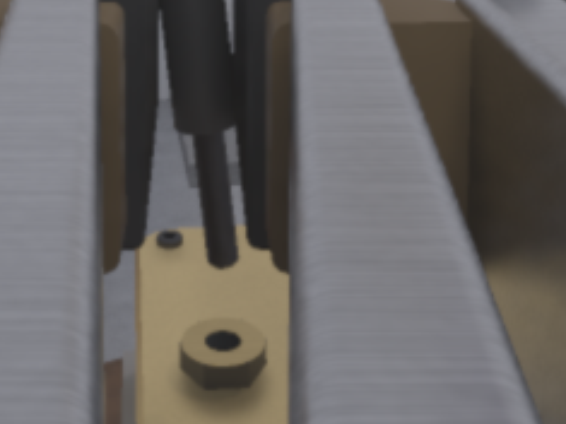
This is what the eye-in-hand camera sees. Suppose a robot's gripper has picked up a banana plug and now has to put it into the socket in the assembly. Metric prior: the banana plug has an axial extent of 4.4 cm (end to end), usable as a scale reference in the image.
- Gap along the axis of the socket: 12.0 mm
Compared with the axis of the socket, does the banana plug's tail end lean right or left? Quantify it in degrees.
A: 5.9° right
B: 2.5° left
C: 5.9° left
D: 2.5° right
C
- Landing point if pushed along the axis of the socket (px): [224, 353]
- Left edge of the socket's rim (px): [204, 341]
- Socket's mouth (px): [223, 341]
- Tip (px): [223, 263]
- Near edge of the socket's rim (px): [223, 352]
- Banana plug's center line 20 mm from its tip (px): [204, 107]
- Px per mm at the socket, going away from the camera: 4.5
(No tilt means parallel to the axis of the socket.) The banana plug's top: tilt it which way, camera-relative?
Toward the camera.
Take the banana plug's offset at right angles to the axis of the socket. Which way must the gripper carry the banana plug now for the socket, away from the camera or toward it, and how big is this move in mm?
Away from the camera, 2.8 mm.
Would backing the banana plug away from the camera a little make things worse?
No
